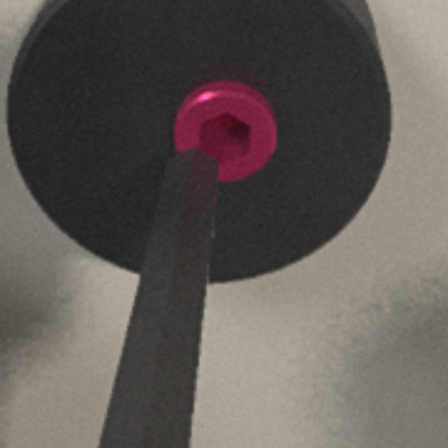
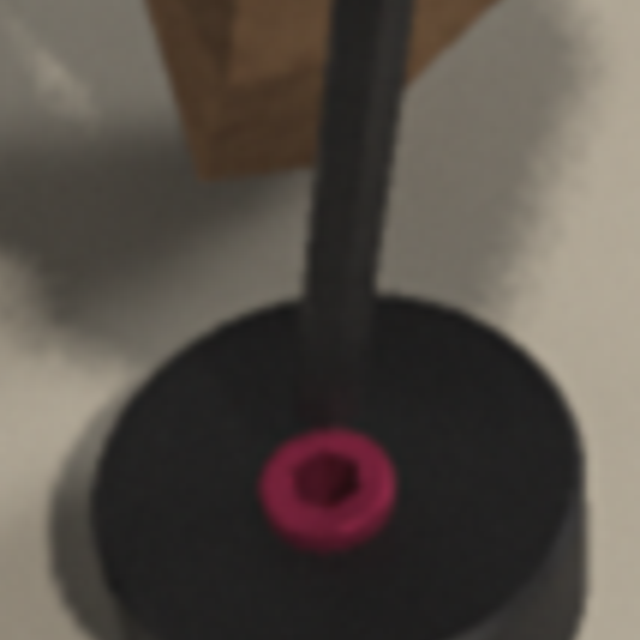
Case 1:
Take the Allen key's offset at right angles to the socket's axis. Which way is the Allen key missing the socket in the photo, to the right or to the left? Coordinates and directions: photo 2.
It's missing it to the right.
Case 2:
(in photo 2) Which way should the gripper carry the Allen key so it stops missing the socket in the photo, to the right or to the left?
It should carry it to the left.
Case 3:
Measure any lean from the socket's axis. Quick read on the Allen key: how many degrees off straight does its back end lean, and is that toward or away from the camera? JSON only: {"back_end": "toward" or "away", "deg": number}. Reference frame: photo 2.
{"back_end": "toward", "deg": 5}
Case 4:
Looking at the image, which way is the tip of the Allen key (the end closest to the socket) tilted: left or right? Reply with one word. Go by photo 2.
left
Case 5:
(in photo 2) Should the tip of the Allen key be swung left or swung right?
It should be swung right.
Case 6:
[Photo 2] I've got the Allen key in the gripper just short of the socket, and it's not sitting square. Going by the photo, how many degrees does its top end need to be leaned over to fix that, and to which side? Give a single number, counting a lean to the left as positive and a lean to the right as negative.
9°
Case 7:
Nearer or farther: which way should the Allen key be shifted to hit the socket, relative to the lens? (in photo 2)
Nearer
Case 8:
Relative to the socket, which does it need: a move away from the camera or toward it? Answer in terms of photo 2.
toward
